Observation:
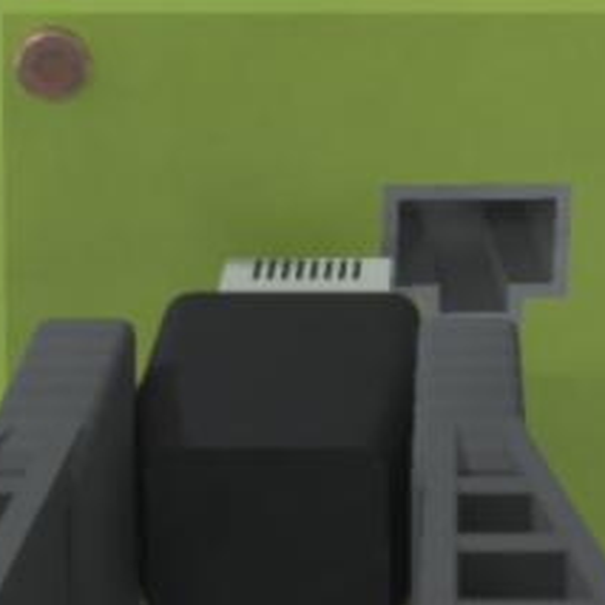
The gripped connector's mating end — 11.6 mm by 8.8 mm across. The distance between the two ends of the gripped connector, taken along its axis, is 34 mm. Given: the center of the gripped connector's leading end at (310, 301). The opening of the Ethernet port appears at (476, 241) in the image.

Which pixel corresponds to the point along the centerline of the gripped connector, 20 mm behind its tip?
(288, 429)
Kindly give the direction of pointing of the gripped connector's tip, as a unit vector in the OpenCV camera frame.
[0.00, -0.19, 0.98]
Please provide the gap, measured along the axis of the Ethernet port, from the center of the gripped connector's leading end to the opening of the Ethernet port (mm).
5
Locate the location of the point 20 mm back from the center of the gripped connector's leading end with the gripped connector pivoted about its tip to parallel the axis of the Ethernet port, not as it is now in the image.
(326, 436)
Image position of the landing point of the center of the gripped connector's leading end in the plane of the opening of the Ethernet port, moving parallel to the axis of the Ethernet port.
(306, 272)
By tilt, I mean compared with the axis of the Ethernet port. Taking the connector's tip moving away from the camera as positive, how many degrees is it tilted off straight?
3°
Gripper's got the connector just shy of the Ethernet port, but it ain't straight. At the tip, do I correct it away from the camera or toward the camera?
Toward
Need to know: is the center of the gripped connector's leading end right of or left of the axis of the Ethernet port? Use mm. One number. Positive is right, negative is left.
-13
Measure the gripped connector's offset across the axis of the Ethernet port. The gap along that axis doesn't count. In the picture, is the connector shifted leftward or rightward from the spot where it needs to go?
It's shifted leftward.
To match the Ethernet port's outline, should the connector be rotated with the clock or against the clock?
with
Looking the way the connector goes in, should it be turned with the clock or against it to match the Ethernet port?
With it
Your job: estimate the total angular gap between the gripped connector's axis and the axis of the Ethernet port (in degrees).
7
